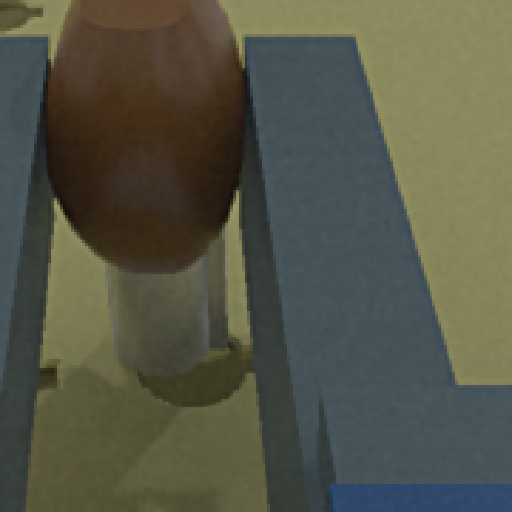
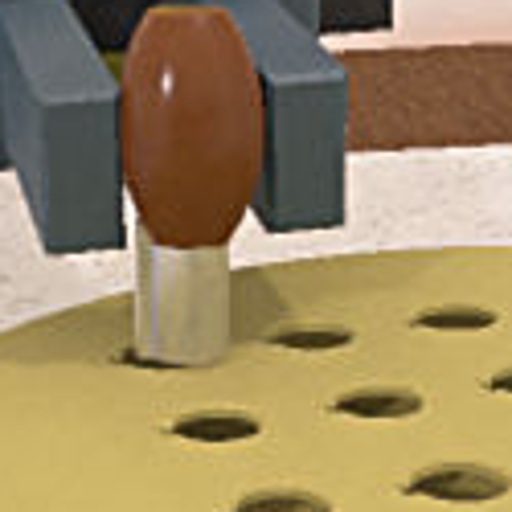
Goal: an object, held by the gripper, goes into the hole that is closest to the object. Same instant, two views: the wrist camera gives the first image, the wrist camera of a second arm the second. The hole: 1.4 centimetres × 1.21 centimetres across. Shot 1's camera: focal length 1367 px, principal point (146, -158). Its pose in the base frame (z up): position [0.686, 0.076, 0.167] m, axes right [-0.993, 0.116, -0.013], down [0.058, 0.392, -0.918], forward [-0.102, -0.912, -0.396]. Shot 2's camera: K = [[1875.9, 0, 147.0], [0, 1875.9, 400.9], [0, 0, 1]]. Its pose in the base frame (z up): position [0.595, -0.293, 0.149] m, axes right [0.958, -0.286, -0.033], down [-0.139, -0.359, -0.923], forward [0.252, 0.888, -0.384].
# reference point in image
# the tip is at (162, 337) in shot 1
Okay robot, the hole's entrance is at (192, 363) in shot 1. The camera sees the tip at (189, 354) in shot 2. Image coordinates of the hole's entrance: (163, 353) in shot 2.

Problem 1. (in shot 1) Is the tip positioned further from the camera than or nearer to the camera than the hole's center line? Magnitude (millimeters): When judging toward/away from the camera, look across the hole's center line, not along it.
further, 3.2 mm
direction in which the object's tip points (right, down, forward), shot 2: [0.01, 0.96, 0.29]
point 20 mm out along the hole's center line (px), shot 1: (192, 223)
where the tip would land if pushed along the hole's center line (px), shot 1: (162, 342)
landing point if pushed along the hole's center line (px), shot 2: (189, 359)
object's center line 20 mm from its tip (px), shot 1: (153, 211)
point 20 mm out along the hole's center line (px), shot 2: (158, 224)
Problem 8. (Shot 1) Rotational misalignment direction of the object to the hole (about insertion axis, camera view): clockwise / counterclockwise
clockwise
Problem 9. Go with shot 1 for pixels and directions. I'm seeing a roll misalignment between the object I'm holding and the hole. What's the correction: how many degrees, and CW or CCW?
11° CCW
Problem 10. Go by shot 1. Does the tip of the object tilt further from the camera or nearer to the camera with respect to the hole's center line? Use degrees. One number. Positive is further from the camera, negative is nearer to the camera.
6
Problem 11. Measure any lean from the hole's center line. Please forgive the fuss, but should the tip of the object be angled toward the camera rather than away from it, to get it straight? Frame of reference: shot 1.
Yes
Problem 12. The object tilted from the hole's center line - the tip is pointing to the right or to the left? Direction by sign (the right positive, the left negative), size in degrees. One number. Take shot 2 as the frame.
-1
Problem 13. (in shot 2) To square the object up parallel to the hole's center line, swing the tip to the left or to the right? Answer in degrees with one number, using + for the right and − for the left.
1
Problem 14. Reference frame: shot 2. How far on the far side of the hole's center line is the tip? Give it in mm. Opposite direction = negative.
-2.6
